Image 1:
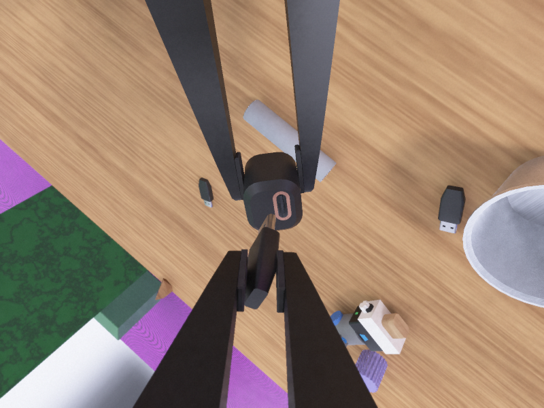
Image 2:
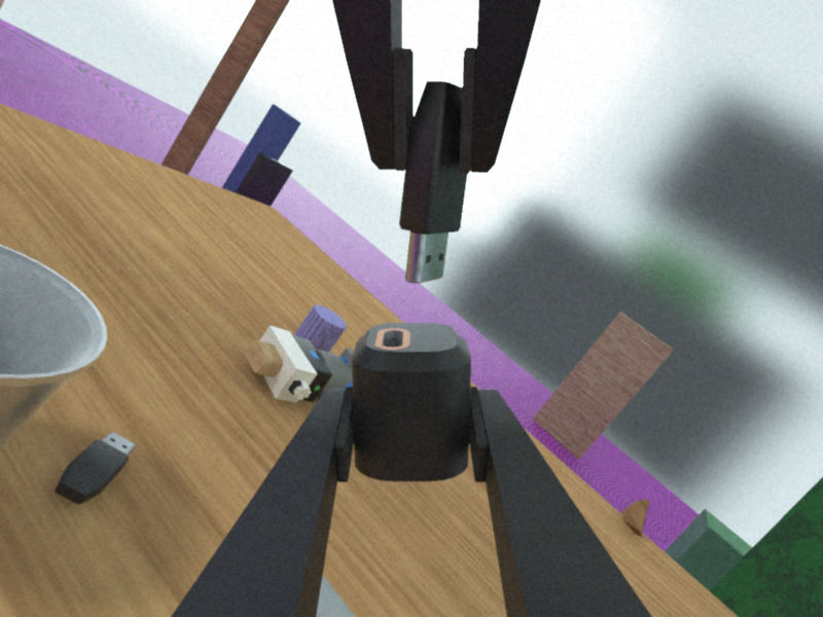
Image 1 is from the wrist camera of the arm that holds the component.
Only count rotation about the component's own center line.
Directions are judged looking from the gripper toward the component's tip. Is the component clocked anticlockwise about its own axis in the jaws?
No

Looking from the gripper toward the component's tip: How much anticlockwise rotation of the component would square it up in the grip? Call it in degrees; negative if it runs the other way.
23
